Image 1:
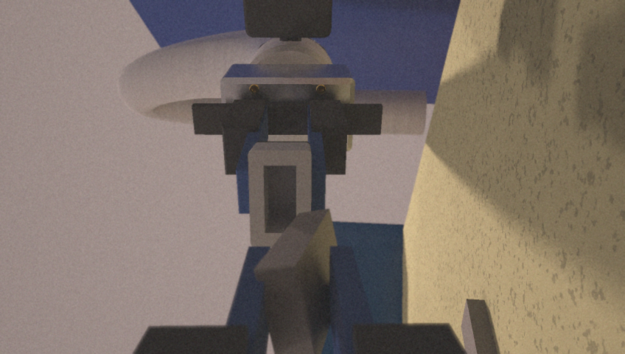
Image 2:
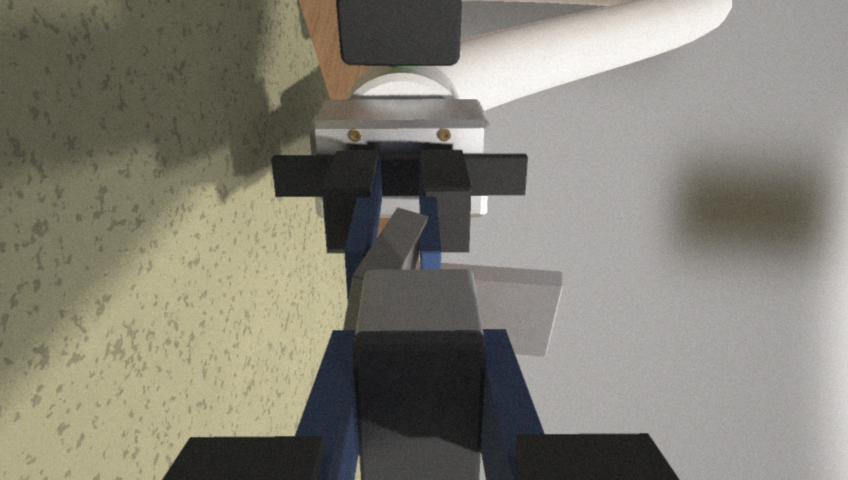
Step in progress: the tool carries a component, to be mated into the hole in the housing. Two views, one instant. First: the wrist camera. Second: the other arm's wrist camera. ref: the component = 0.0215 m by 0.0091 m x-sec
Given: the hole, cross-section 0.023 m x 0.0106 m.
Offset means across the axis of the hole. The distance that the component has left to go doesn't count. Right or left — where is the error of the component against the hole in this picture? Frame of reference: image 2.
Left

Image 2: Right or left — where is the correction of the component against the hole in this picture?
Right

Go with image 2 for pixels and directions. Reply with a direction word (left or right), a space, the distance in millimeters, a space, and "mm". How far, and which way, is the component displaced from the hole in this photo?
left 12.2 mm

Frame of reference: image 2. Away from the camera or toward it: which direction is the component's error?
Away from the camera.

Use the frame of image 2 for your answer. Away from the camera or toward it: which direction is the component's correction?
Toward the camera.

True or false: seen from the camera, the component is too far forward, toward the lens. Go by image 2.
False

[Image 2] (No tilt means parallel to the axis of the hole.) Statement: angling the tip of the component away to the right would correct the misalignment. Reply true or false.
true
